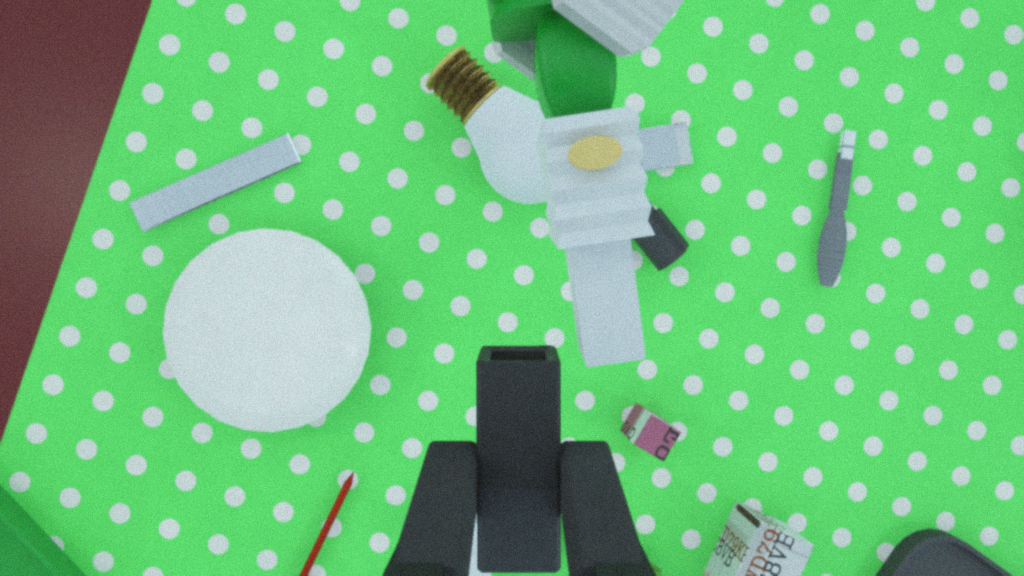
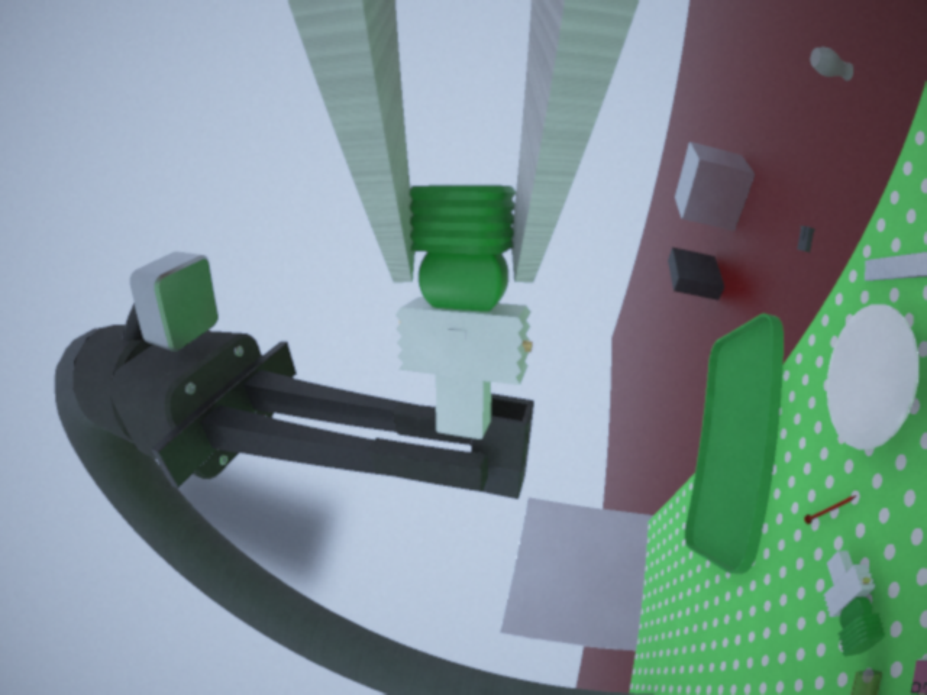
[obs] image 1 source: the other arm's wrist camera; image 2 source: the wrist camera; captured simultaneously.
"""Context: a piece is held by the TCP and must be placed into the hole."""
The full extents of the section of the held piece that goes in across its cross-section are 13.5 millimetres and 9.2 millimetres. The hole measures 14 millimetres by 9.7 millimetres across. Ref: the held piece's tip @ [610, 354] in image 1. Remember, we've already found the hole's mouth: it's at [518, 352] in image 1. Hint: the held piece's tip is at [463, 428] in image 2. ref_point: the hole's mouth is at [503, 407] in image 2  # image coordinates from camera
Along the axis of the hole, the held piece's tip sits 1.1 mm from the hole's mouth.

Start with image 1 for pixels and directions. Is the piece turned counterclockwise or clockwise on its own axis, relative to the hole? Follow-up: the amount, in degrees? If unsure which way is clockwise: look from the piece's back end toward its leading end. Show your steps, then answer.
Across its leading end, its midline runs from [583, 358] to [637, 350]
Matched to the hole, that would run from [583, 358] to [637, 350]
So it's rolled about 0°
Answer: 0°
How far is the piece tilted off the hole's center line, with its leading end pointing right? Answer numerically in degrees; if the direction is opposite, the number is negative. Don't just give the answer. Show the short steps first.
Leading end at [610, 354]
50 mm back along its center line: [567, 36]
If it were straight, that would be at [613, 36]
The difference has a component of 45.8 px left
At about 6.51 px/mm, that's 45.8 / 6.51 = 7.0 mm
Its back end leans asin(7.0 / 50) = 8° that way, so its leading end points right
Answer: 8
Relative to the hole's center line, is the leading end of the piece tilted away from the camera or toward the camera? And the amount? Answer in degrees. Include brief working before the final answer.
If it were straight, the piece would be seen about 81° from end-on
It's seen about 78° from end-on
Its back end leans 81 - 78 = 3° toward the camera, so its leading end points away from the camera
Answer: away, 3°
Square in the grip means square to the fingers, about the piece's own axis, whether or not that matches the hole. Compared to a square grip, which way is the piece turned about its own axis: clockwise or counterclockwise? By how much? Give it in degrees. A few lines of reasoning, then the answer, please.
Across its leading end, its midline runs from [583, 358] to [637, 350]
Square in the fingers, that would run from [585, 360] to [635, 349]
So it's rolled about 17° clockwise
Answer: clockwise, 17°
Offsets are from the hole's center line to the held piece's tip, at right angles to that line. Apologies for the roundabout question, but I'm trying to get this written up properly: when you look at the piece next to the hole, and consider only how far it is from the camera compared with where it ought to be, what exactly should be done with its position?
Move it farther from the camera
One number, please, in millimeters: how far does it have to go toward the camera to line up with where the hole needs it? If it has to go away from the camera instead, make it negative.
-8.0 mm
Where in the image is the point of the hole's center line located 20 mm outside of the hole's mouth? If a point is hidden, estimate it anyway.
[518, 236]
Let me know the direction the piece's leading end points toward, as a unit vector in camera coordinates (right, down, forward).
[0.15, 0.98, 0.12]
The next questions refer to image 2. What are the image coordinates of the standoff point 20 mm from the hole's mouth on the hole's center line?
[507, 352]
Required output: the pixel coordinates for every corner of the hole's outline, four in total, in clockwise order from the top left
[486, 395], [528, 401], [522, 419], [478, 412]
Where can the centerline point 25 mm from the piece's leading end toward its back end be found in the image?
[463, 348]
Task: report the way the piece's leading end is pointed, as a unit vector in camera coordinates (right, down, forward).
[0.00, 0.94, 0.35]
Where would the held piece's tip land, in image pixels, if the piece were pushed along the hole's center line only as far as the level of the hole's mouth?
[463, 430]
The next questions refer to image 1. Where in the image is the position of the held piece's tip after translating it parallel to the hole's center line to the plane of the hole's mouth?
[610, 361]
